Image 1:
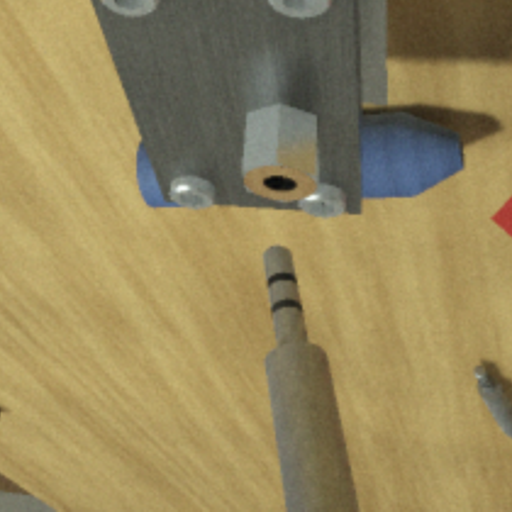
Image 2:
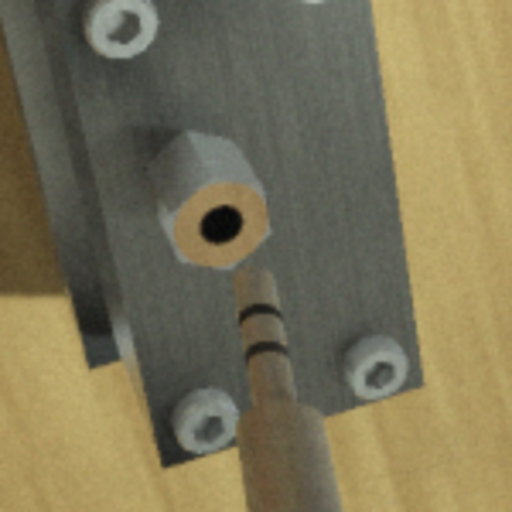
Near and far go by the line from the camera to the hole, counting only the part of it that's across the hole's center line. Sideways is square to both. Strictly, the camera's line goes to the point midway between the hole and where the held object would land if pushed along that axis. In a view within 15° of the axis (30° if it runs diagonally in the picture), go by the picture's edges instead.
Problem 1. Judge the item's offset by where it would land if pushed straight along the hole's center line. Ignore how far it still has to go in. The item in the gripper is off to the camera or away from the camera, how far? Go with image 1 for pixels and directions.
Away from the camera, 1 mm.
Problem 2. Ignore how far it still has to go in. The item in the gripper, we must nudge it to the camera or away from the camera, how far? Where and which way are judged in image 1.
To the camera, 1 mm.
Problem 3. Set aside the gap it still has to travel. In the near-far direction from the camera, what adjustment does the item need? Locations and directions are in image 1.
Move it nearer the camera.
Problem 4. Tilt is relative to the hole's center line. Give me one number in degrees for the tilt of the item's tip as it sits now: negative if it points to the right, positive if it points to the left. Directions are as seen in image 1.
+11°
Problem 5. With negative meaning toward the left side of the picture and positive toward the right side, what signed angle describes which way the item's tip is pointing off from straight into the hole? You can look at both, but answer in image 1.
-11°
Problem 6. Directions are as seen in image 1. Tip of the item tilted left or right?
Left
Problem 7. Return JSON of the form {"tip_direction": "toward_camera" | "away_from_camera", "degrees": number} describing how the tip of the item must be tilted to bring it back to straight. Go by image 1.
{"tip_direction": "toward_camera", "degrees": 15}
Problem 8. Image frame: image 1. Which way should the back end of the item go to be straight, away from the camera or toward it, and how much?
Away from the camera, 15 degrees.
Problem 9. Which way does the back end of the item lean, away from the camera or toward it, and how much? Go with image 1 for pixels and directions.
Toward the camera, 15 degrees.
